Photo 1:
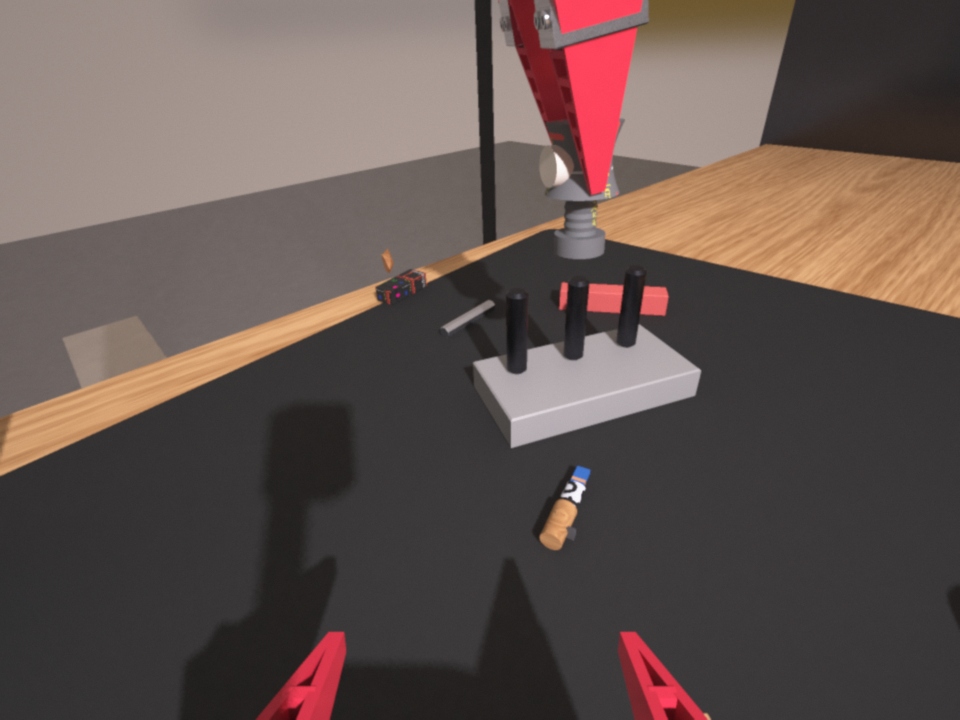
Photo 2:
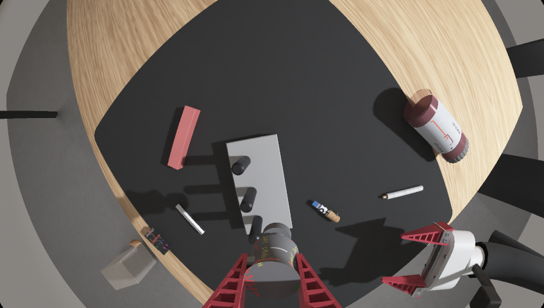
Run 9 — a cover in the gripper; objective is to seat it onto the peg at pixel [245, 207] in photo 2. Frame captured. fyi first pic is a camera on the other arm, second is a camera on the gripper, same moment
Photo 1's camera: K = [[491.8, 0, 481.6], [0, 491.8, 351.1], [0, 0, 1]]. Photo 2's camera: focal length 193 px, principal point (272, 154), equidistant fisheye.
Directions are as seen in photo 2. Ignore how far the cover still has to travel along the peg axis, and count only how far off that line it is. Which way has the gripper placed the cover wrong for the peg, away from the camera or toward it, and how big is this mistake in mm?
Away from the camera, 8 mm.
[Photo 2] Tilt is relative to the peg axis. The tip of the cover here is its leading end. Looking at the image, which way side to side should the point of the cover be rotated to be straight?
Left
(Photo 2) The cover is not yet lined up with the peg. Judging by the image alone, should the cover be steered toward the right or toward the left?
Toward the left
